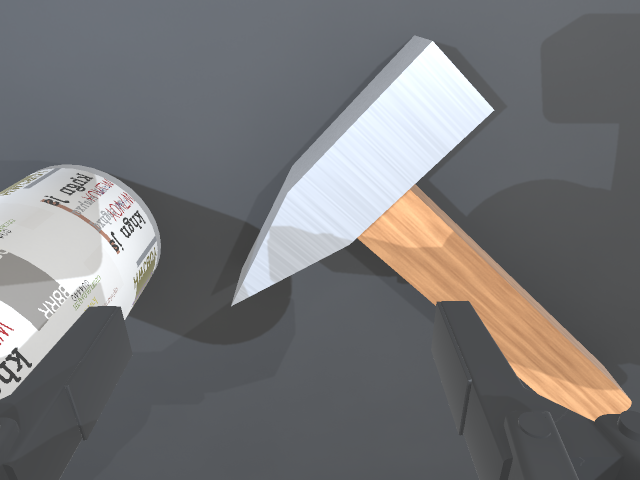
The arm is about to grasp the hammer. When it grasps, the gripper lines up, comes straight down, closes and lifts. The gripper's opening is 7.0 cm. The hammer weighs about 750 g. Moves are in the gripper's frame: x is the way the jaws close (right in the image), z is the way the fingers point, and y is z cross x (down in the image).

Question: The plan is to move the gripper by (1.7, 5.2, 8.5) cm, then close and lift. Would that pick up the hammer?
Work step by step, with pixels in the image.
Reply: Open fingertips: (259, 305) and (418, 303)
Their height above the table: 1.4 cm
Way in: a finger hits the hammer at (430, 300).
Answer: No.
